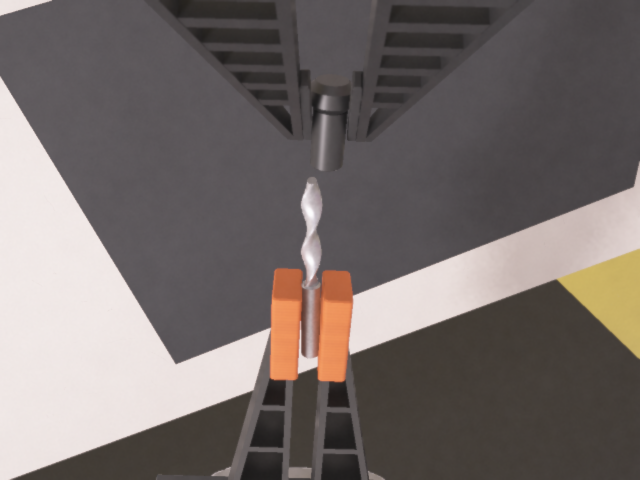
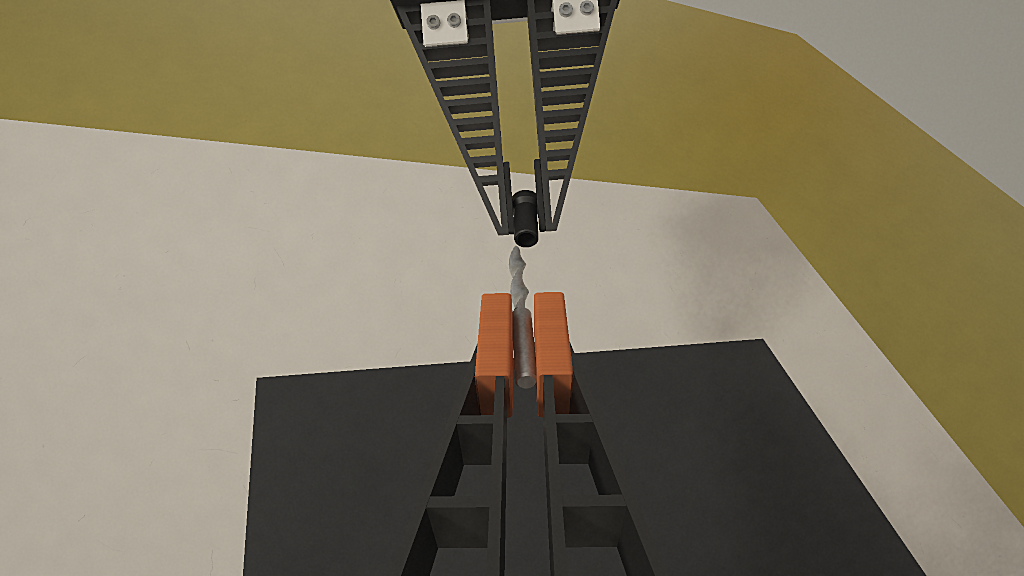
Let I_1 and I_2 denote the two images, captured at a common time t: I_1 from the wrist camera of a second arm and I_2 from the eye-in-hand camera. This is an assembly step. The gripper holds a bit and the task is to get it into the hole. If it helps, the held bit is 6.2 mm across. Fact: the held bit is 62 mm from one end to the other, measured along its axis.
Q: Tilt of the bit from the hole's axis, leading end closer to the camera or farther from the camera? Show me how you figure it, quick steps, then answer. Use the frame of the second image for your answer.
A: Leading end at x=516, y=252
50 mm back along its center line: x=524, y=350
If it were straight, that would be at x=517, y=369
The difference has a component of 17.2 px closer to the camera
At about 1.89 px/mm, that's 17.2 / 1.89 = 9.1 mm
Its back end leans asin(9.1 / 50) = 10° that way, so its leading end points farther from the camera
So: Farther
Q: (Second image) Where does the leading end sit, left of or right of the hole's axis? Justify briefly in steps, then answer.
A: Leading end at x=516, y=252, hole at x=526, y=239
Gap along the axis ≈ 6.0 mm
Pushed straight in, it lands at x=516, y=241
Its miss has a component of 9.9 px left
Scale that way ≈ 2.68 px/mm
Offset = 9.9 / 2.68 = 3.7 mm
So: Left
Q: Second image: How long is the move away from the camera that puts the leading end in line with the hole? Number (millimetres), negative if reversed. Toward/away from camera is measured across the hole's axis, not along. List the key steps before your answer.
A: The second image: leading end at x=516, y=252, hole at x=526, y=239
The first image: leading end at x=311, y=180, hole at x=326, y=164
Let g be the gap along the axis, d the offset away from the second image's camera, and s the offset to the right in the second image
s ≈ -3.7 mm
In the second image it looks 4.7 mm out along the axis: 0.68 g + 0.73 d + 0.01 s = 4.7
In the first image it looks 4.9 mm out along the axis: 0.88 g - 0.48 d - 0.03 s = 4.9
Solving: g = 6.0 mm, d = 0.9 mm
So: -0.9
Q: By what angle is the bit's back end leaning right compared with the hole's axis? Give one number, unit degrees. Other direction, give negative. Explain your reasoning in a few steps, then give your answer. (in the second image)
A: Leading end at x=516, y=252
50 mm back along its center line: x=524, y=350
If it were straight, that would be at x=517, y=369
The difference has a component of 7.1 px right
At about 3.42 px/mm, that's 7.1 / 3.42 = 2.1 mm
Its back end leans asin(2.1 / 50) = 2° that way, so its leading end points left
So: 2
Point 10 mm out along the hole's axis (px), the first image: x=324, y=194
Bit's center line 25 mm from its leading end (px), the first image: x=311, y=257
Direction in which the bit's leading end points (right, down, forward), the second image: [-0.04, -0.61, 0.79]
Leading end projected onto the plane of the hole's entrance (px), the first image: x=313, y=162
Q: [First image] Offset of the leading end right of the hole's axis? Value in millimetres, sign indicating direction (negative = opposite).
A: -3.8
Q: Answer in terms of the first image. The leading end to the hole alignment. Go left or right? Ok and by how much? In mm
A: 3.8 mm right
